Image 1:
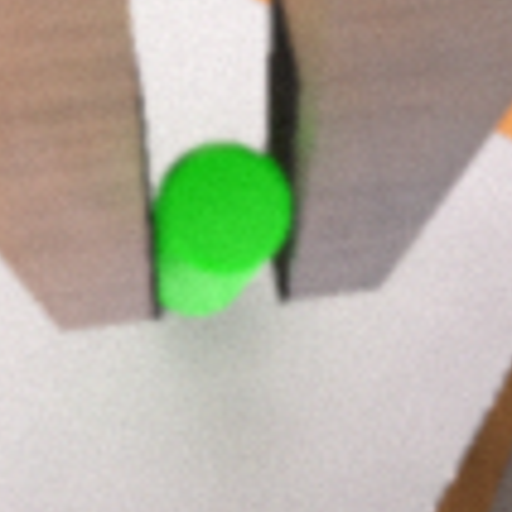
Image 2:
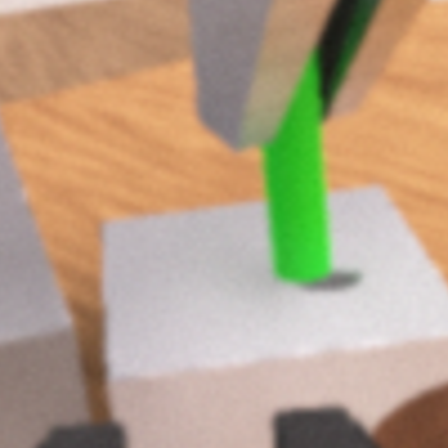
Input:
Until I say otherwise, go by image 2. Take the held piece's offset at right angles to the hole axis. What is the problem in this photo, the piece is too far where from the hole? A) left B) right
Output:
A
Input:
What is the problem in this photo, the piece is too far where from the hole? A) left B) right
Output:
A
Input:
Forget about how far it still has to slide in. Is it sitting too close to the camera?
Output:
Yes
